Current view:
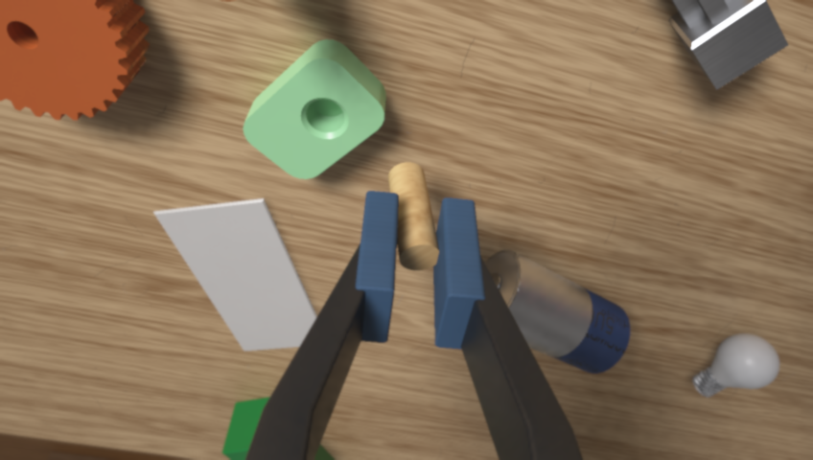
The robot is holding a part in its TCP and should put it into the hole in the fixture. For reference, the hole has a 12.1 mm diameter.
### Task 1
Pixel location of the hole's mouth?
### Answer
(324, 118)

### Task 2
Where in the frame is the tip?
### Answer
(406, 176)

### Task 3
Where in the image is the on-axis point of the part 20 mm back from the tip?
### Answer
(413, 221)

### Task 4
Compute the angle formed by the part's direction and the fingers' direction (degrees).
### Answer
9

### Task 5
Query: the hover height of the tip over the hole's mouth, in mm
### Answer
6.3

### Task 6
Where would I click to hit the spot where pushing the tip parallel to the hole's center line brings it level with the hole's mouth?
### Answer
(406, 164)

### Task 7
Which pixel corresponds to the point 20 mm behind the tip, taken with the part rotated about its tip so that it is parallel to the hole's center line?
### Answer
(405, 217)

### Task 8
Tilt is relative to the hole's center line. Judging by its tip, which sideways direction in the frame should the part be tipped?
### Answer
Right

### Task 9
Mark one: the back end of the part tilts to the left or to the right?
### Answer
right

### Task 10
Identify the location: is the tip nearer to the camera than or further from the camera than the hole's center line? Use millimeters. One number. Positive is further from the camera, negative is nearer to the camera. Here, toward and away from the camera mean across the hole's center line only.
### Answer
13.1

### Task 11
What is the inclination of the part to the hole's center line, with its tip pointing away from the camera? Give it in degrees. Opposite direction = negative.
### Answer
-4

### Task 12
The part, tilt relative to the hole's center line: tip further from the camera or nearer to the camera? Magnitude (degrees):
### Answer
4° nearer

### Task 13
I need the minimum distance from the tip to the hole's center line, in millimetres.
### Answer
30.9
